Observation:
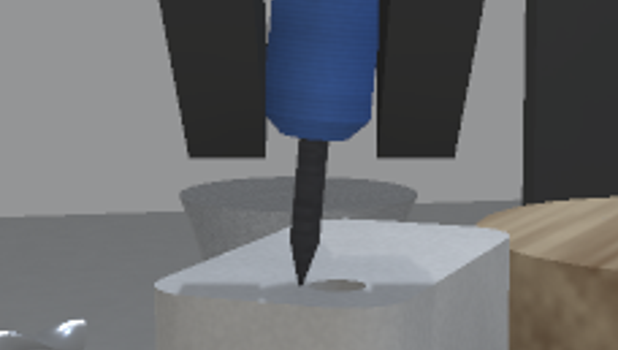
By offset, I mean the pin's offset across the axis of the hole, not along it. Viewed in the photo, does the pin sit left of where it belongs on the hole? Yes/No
Yes
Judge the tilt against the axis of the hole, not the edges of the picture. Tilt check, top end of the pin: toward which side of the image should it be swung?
Left
